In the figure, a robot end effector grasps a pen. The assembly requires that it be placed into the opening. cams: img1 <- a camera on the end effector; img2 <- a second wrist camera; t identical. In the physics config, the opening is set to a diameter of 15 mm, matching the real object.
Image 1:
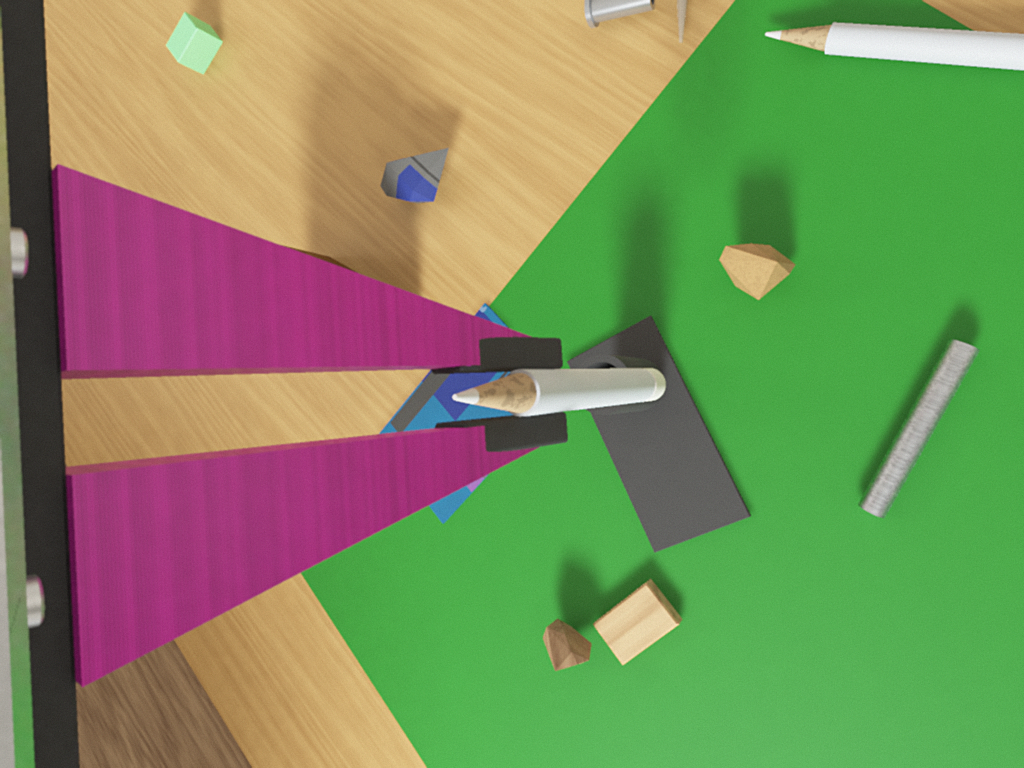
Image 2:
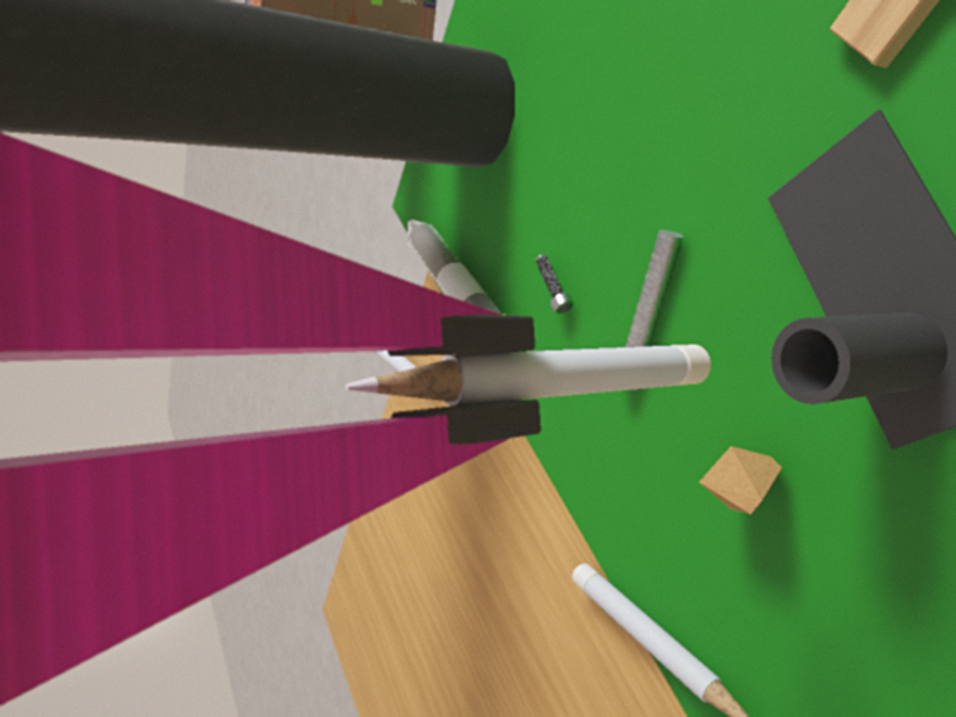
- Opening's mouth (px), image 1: (601, 384)
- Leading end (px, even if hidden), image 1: (651, 384)
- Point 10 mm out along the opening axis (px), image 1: (590, 384)
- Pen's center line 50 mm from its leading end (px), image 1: (573, 389)
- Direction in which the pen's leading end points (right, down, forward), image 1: [0.54, -0.01, 0.84]
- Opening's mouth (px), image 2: (808, 361)
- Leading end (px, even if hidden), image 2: (696, 364)
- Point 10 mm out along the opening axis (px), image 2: (781, 363)
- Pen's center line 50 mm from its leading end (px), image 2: (543, 374)
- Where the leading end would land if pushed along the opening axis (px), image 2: (735, 360)
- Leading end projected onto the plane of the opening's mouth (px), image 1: (663, 384)
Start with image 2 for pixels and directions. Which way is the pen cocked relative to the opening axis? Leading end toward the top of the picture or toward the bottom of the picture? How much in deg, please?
Down, 1°
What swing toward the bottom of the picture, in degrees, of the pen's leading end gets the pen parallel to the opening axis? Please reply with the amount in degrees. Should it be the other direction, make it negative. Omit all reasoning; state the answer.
-1
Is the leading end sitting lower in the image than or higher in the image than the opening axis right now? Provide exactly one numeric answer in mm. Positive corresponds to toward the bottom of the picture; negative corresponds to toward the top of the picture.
-1.8
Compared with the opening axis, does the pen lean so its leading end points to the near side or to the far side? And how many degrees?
Far side, 5°
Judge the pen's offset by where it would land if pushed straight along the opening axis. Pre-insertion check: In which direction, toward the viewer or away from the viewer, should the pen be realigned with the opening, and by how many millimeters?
Toward the viewer, 20.6 mm
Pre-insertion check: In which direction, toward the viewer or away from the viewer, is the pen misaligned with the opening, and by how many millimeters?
Away from the viewer, 20.6 mm
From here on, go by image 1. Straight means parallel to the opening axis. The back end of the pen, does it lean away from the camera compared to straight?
Yes
